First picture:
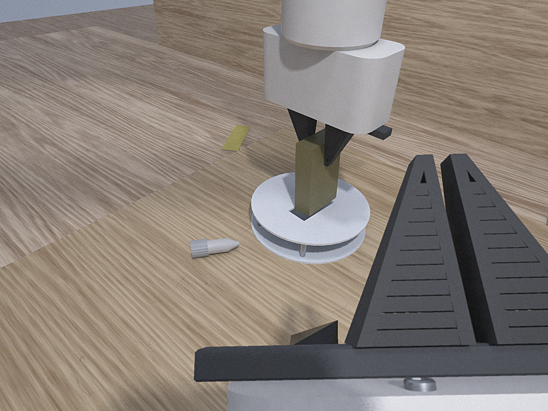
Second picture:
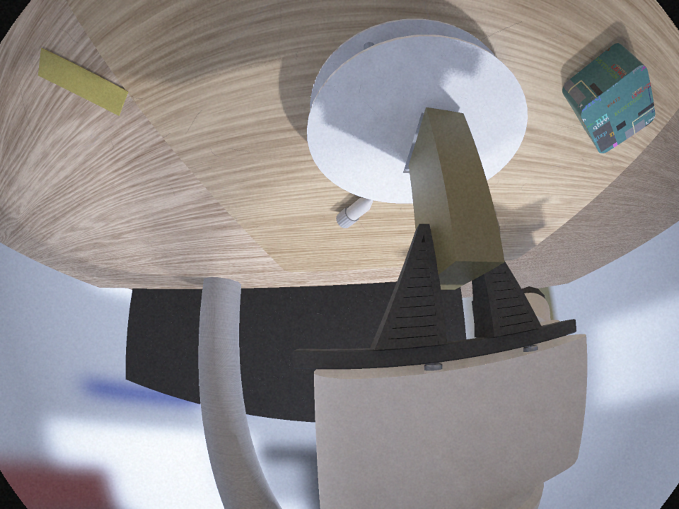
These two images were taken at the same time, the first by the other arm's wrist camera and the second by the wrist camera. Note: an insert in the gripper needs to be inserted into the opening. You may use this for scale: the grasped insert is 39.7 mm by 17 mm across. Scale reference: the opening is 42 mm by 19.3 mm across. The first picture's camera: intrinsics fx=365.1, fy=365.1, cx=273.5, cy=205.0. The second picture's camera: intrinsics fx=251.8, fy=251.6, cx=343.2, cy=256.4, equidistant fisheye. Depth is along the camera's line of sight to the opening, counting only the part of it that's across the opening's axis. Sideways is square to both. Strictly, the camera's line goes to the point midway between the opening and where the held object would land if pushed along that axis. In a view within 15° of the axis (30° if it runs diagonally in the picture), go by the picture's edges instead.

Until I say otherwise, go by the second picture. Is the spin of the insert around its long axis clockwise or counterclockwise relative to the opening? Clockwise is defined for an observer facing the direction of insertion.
counterclockwise

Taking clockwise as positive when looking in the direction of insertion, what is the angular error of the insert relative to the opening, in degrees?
-1.8°

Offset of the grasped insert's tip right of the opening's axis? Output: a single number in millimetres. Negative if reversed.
+3

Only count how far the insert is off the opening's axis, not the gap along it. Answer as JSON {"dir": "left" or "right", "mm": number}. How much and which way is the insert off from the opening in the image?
{"dir": "right", "mm": 3}

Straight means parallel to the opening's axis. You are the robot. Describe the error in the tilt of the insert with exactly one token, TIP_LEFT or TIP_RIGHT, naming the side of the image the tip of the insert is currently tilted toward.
TIP_RIGHT

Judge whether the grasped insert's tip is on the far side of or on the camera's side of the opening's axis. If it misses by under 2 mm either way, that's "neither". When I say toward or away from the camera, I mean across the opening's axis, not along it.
camera's side

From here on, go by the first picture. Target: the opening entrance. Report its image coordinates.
[311, 206]

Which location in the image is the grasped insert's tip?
[315, 202]

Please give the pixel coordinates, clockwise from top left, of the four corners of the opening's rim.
[288, 210], [318, 193], [334, 202], [304, 221]

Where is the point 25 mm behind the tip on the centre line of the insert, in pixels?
[317, 179]

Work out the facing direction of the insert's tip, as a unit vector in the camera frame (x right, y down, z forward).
[0.02, 0.80, 0.59]

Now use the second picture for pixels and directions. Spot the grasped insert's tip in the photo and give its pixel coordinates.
[433, 141]

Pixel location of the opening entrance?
[429, 147]

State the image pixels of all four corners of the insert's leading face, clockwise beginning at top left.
[425, 107], [463, 113], [438, 168], [408, 165]

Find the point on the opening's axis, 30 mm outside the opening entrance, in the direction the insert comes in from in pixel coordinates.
[443, 197]

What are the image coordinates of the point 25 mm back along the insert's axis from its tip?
[442, 184]

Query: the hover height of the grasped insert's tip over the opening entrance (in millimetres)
1

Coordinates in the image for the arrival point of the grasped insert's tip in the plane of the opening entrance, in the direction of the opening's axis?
[432, 139]

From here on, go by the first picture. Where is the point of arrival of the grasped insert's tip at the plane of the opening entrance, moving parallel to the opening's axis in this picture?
[315, 203]
